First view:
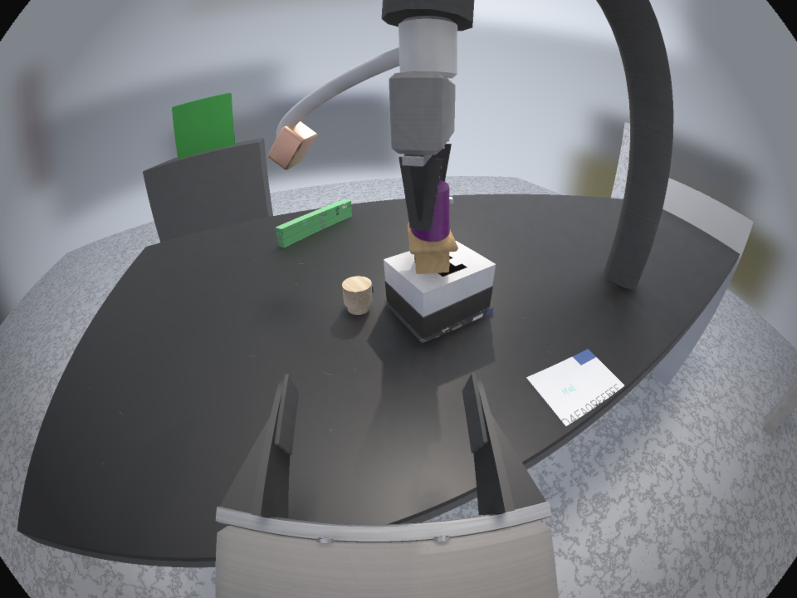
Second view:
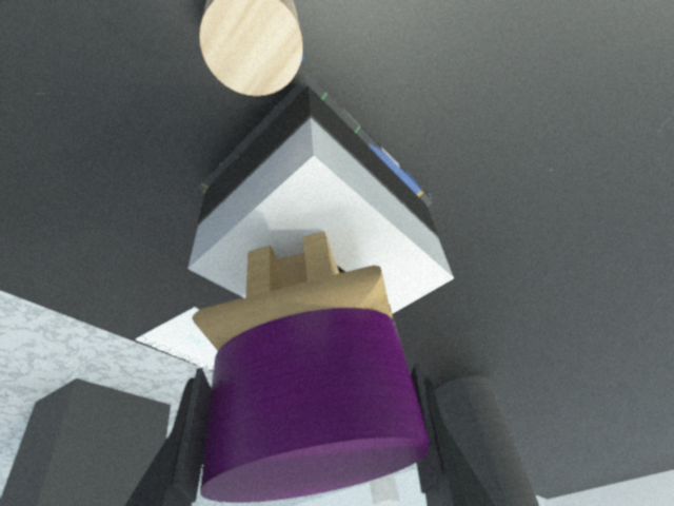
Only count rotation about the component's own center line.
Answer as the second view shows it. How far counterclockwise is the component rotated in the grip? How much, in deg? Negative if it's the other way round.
+15

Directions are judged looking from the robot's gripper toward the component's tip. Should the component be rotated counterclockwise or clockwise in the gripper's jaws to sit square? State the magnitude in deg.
clockwise, 15 deg

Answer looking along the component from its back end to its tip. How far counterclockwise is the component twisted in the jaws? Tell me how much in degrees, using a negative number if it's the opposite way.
+15

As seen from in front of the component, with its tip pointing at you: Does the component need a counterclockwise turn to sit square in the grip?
yes
